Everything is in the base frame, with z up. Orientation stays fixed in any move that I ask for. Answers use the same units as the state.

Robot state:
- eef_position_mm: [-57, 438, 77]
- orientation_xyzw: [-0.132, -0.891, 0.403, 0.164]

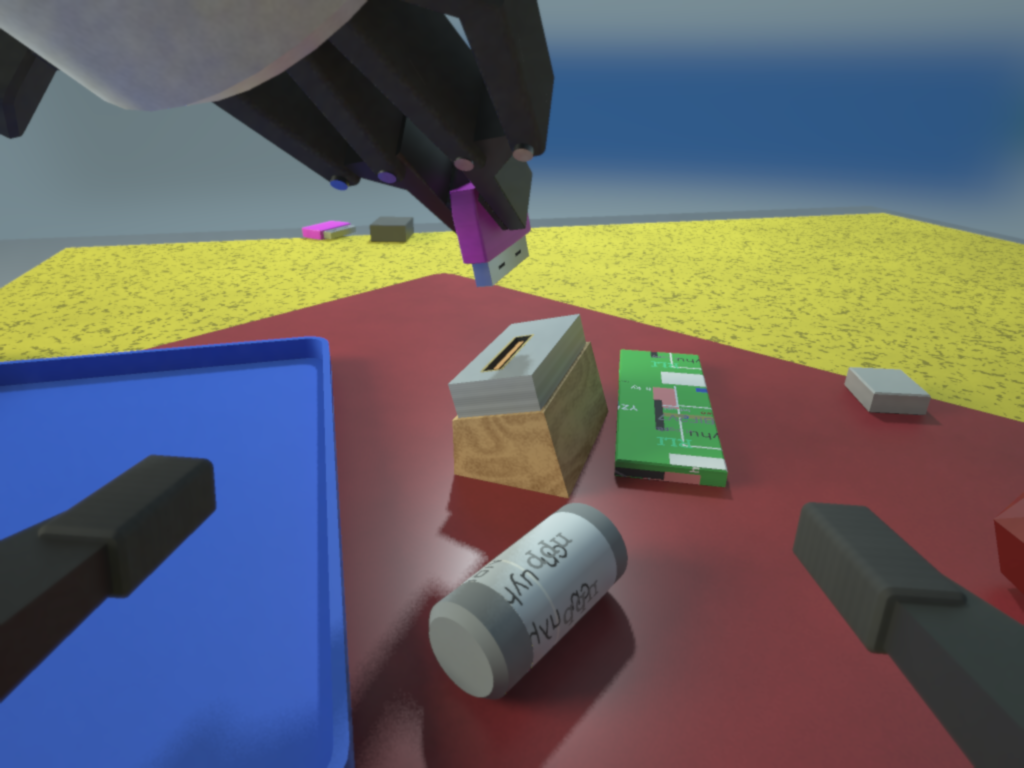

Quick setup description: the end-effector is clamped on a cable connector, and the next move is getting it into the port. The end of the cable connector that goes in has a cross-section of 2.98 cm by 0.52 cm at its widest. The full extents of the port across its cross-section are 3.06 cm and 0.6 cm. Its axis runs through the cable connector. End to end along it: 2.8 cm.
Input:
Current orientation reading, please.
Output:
[-0.132, -0.891, 0.403, 0.164]
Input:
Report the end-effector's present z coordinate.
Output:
77 mm
